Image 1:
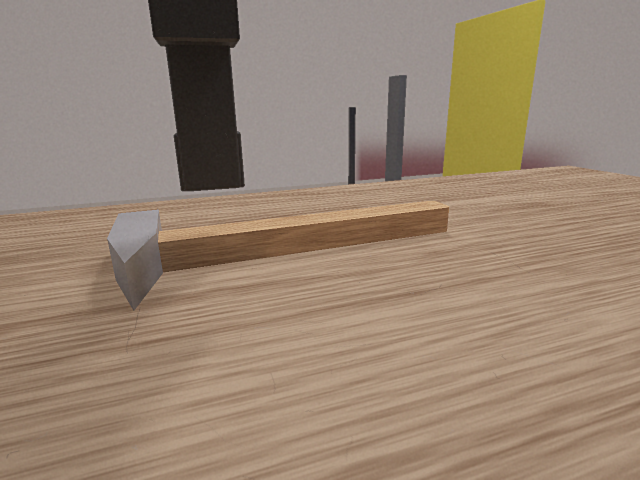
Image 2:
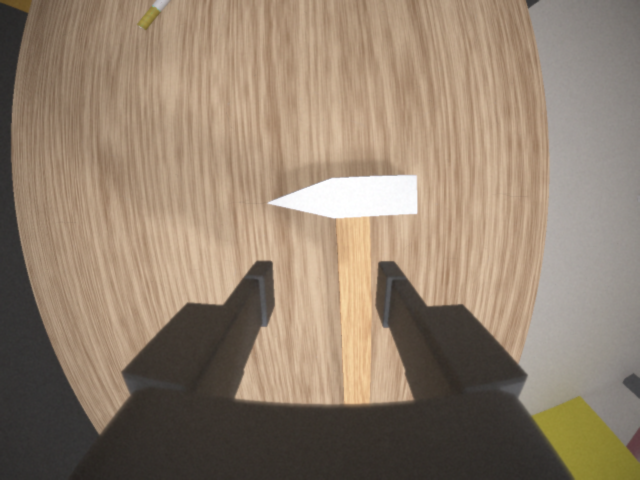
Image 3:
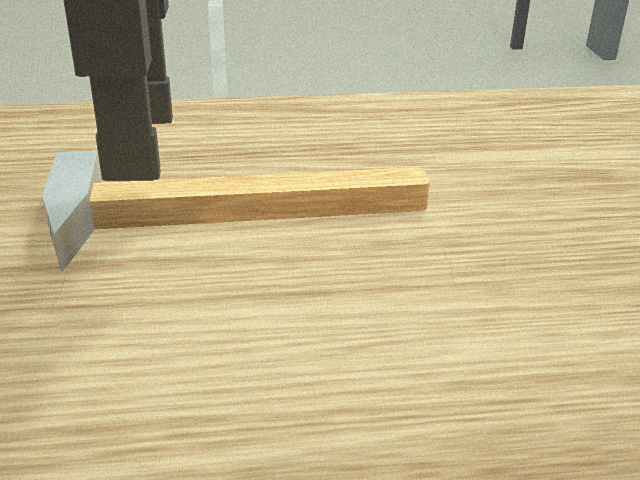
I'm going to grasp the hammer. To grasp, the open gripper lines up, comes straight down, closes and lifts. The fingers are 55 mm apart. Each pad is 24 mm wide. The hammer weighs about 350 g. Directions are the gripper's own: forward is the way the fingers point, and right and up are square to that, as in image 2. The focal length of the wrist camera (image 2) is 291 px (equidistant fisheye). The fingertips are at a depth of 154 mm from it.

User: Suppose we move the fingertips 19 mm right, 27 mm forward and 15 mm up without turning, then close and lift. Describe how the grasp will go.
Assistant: The fingers miss it, and close on air.
